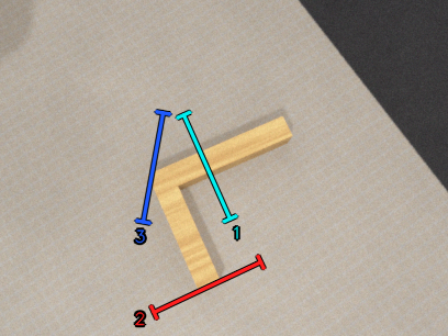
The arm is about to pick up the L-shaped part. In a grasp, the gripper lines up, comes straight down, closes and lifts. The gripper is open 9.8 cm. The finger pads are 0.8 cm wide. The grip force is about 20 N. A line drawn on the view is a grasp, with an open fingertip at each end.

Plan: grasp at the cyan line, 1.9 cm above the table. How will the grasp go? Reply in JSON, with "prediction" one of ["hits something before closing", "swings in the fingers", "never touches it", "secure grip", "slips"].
{"prediction": "secure grip"}
